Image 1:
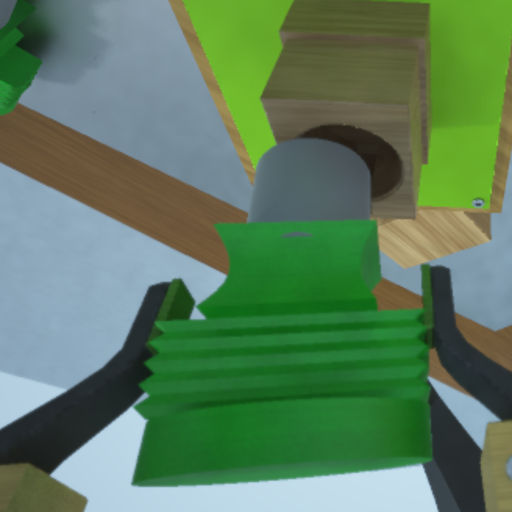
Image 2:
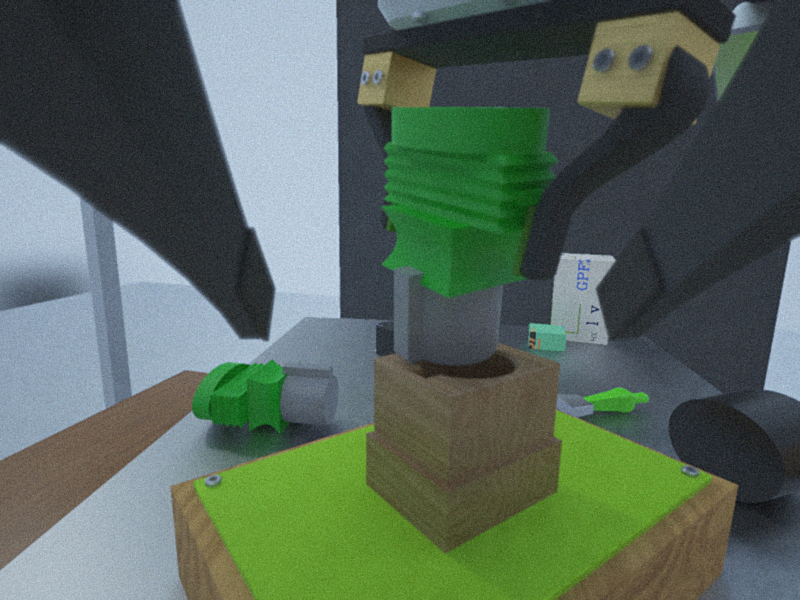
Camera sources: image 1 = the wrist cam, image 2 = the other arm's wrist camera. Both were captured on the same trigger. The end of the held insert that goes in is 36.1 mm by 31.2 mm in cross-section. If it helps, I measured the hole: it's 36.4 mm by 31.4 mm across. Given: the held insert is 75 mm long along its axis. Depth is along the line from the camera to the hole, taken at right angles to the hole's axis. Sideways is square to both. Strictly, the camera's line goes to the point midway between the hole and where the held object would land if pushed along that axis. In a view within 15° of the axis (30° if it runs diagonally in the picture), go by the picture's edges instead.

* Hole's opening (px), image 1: (347, 167)
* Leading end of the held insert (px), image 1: (315, 172)
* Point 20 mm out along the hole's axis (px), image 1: (334, 222)
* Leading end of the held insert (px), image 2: (451, 344)
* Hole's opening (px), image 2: (466, 360)
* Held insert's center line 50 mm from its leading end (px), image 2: (458, 196)
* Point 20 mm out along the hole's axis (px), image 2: (469, 300)
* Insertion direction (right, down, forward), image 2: [-0.01, 0.98, 0.21]
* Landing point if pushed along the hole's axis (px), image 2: (450, 352)
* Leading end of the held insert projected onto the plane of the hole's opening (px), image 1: (317, 164)
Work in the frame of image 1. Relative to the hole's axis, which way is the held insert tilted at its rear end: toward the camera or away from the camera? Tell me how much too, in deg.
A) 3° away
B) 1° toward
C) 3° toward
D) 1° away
A
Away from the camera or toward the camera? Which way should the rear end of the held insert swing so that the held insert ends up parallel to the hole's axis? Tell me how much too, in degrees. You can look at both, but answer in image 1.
Toward, 3°
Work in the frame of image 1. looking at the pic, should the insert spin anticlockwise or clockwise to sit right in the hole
anticlockwise
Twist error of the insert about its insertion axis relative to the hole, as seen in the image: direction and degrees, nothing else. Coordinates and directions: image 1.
clockwise 4°
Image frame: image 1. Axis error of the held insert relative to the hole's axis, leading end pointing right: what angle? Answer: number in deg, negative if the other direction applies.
-9
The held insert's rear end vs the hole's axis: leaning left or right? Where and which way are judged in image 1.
Right
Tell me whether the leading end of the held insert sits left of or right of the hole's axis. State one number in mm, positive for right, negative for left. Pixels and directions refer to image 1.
-8.4
